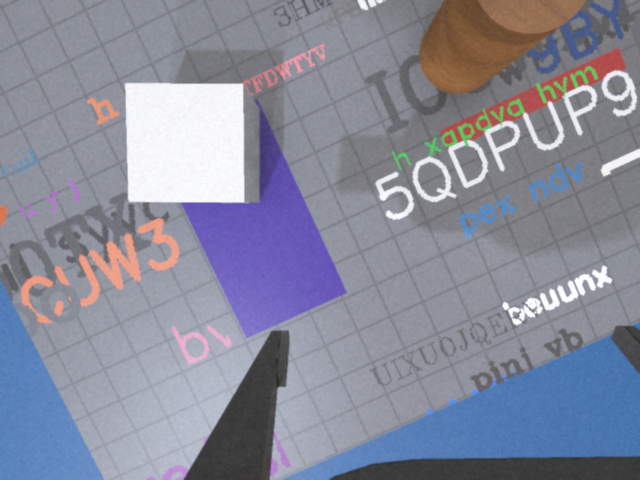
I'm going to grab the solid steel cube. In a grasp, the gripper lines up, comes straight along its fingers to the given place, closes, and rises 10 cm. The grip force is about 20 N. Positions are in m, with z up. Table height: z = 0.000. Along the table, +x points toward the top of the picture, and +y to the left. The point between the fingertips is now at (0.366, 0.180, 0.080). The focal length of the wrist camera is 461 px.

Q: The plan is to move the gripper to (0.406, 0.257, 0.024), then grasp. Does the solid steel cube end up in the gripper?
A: Yes.

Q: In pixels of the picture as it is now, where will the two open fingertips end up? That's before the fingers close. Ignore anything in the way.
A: (90, 187) and (310, 183)

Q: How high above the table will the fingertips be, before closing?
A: 0.024 m
